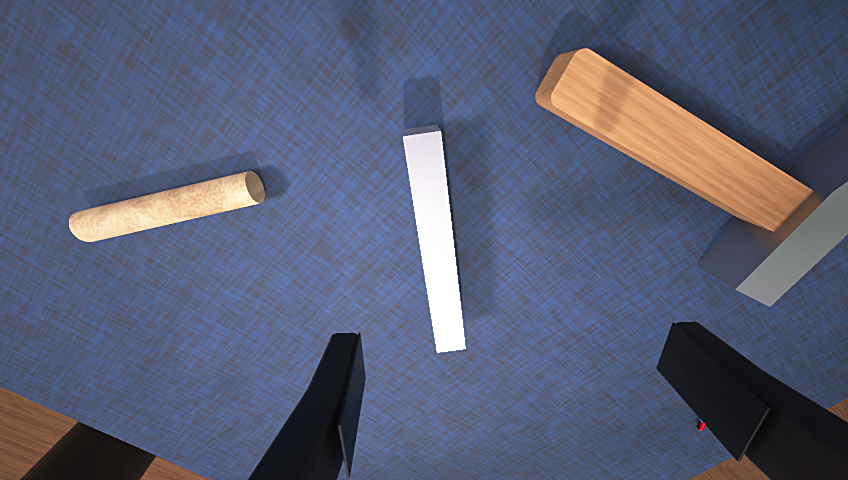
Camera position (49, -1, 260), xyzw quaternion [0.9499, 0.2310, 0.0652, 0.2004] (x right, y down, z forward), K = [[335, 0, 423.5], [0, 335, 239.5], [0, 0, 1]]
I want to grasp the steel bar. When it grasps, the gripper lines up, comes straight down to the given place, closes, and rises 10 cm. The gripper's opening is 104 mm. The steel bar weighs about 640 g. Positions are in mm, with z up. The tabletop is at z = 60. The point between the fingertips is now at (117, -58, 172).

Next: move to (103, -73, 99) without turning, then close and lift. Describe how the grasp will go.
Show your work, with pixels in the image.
Open fingertips: (346, 268) and (535, 263)
Their height above the table: 39 mm
Way in: clear.
Between the pads: nothing. They close 7 mm short of it.
Answer: The fingers miss it, and close on air.
